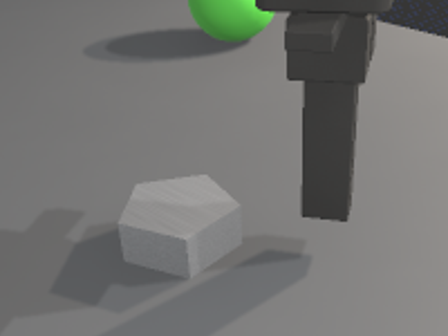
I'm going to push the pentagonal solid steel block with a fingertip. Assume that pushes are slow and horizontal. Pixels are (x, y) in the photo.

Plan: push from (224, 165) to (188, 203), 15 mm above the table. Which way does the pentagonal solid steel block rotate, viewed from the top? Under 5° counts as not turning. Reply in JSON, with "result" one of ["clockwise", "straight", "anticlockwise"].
{"result": "straight"}
